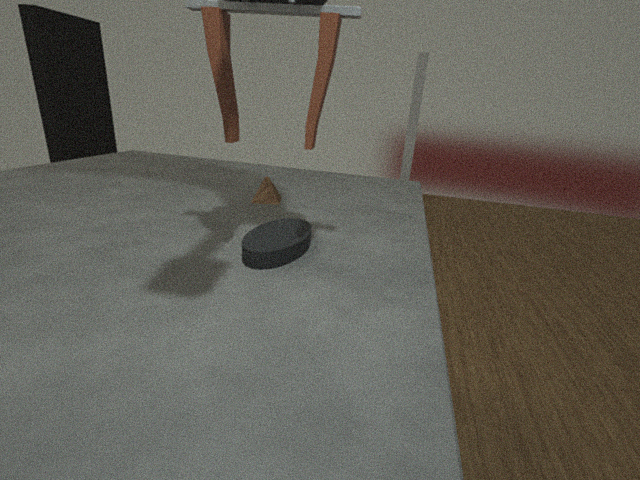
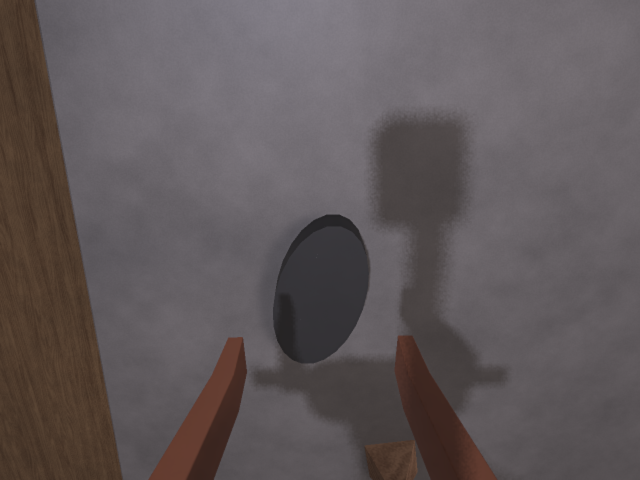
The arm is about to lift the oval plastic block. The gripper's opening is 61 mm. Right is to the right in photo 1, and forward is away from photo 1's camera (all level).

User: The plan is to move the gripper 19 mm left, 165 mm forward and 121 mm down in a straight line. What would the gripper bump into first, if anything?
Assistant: The table
